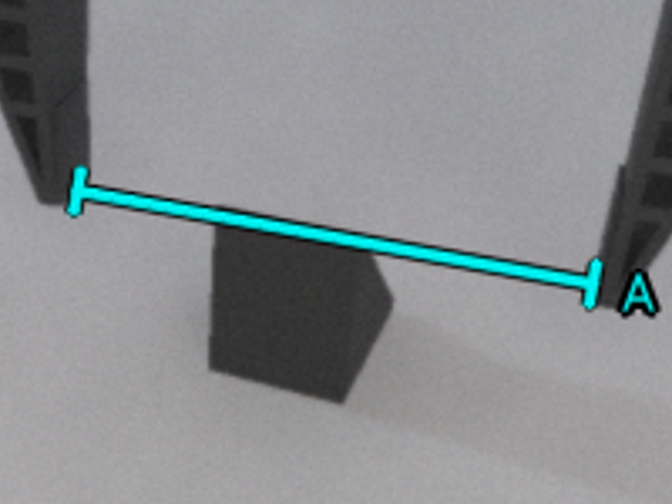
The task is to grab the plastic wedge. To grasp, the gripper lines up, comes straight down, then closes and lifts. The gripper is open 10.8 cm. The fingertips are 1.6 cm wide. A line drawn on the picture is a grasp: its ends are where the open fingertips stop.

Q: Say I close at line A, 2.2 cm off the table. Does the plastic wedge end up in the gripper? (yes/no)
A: no
